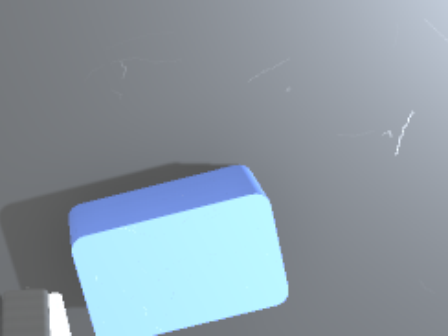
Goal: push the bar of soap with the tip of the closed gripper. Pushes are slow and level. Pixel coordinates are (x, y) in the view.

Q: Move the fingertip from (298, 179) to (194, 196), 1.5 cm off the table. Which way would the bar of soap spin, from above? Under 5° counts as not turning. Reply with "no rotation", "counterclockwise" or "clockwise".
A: counterclockwise
